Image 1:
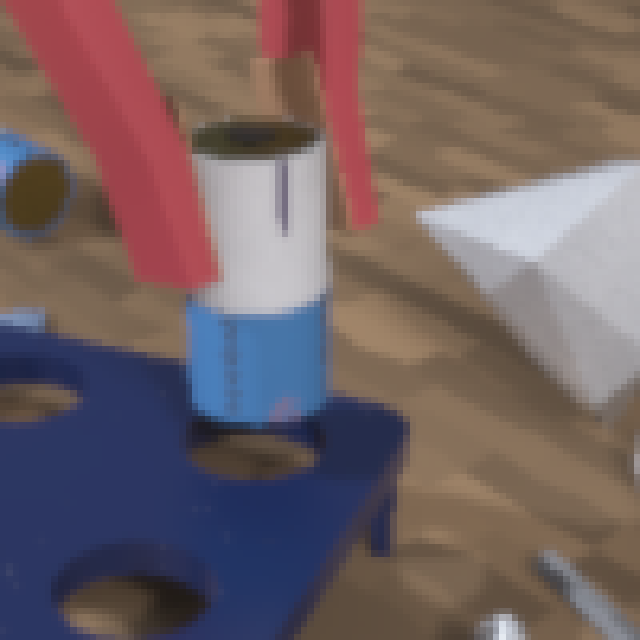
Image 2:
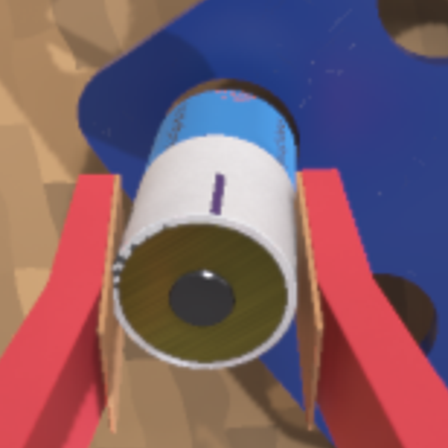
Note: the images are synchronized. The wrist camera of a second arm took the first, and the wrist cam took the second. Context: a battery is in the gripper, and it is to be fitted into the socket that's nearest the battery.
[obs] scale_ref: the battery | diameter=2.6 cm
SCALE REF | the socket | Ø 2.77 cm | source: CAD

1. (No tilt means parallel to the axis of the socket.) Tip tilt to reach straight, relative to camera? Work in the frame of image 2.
4° away from the camera.
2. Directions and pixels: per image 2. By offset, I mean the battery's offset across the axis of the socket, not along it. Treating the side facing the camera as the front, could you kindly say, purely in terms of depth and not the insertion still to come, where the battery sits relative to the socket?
In front of it
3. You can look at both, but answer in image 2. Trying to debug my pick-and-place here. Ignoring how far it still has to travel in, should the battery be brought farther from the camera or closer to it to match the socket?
Farther
